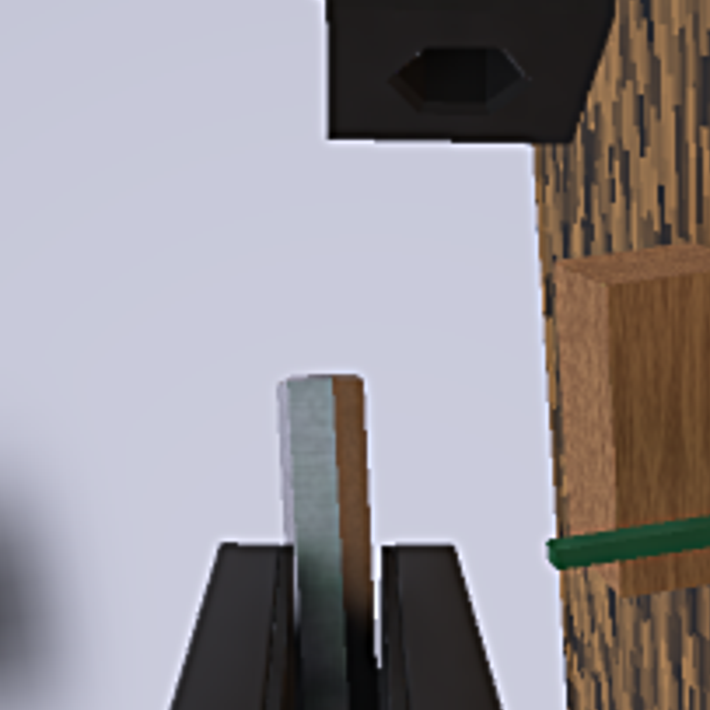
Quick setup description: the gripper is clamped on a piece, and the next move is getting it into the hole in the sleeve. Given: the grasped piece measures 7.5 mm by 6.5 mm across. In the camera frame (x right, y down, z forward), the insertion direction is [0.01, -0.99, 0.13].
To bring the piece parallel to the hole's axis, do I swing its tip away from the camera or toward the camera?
away

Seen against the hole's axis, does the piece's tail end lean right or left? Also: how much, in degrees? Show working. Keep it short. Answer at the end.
Tip at x=319, y=377
20 mm back along its center line: x=331, y=618
If it were straight, that would be at x=315, y=616
The difference has a component of 13.9 px right
At about 12.11 px/mm, that's 13.9 / 12.11 = 1.1 mm
Its tail end leans asin(1.1 / 20) = 3° that way, so its tip points left
Answer: right, 3°

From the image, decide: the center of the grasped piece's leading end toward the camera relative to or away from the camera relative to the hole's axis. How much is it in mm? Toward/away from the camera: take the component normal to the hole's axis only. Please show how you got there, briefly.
Tip at x=319, y=377, hole at x=459, y=82
Gap along the axis ≈ 10.6 mm
Pushed straight in, it lands at x=321, y=255
Its miss has a component of 171.2 px away from the camera
Scale that way ≈ 6.21 px/mm
Offset = 171.2 / 6.21 = 27.6 mm
Answer: away, 27.6 mm

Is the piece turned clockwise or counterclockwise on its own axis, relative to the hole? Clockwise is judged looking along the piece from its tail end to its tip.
counterclockwise

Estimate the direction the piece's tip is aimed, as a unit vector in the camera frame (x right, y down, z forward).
[-0.05, -0.99, -0.09]
